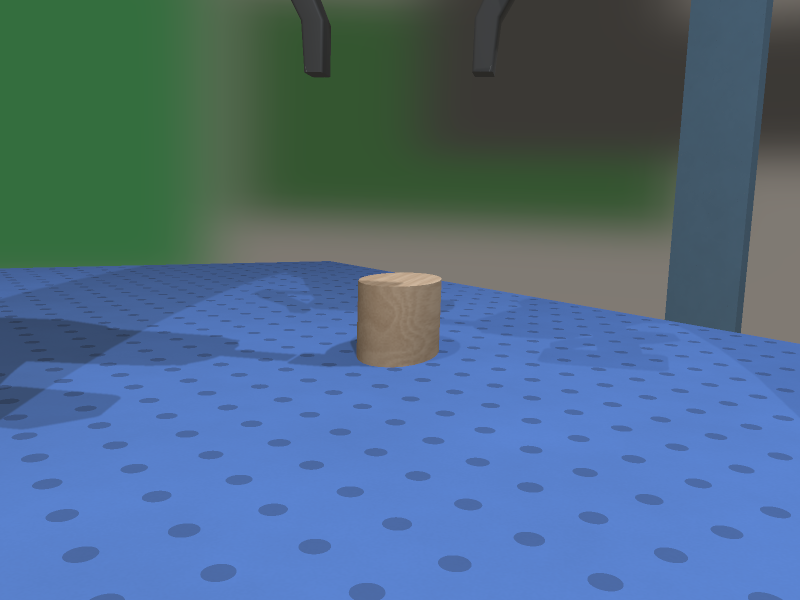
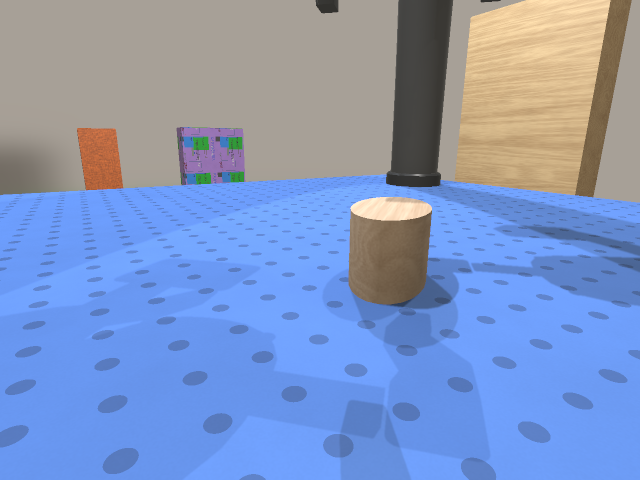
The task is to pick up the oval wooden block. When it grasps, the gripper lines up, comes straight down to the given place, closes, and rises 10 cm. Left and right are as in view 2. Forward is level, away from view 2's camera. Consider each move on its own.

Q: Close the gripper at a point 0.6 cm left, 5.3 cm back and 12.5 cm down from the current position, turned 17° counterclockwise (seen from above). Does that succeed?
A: No.

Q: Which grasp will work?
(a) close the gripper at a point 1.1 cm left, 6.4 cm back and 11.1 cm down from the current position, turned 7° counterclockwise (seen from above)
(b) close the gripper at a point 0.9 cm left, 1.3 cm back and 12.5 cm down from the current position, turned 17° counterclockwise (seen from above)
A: (b)

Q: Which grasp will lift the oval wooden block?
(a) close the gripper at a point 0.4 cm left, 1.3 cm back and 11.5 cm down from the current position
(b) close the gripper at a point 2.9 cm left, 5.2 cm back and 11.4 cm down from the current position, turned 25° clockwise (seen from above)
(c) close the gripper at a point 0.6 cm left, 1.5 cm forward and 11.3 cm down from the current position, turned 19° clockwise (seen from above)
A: (a)

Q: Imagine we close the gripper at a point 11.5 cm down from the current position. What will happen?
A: It's held firmly, and lifts cleanly.

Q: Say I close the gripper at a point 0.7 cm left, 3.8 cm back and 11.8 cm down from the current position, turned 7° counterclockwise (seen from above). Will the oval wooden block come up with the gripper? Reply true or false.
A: true

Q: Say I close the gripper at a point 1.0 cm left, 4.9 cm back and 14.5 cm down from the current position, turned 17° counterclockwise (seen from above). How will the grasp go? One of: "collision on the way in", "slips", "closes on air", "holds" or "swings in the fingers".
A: collision on the way in
